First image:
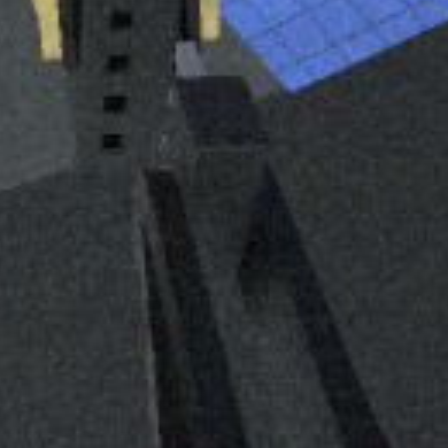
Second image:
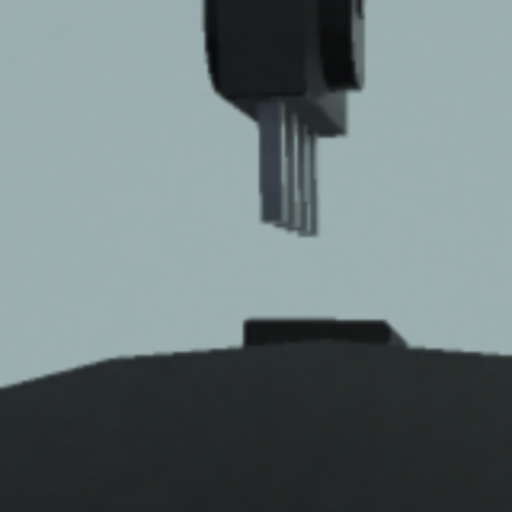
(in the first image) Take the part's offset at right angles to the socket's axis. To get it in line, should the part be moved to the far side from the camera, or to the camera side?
To the far side from the camera, 1.4 mm.
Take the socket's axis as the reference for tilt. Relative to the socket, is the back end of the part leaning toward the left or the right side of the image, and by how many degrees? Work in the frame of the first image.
Toward the right side, 3 degrees
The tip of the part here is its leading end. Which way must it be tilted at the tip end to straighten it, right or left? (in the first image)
right
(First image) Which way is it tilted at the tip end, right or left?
left
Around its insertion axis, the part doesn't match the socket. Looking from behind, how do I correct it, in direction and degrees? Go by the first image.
Counter-clockwise by 2°
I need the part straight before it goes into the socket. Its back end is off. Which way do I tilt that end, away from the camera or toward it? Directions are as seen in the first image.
Away from the camera.
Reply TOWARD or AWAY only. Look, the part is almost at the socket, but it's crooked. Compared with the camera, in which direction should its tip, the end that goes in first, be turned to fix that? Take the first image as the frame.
TOWARD
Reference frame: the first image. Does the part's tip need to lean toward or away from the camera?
It needs to lean toward the camera.
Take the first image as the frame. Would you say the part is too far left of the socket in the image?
No
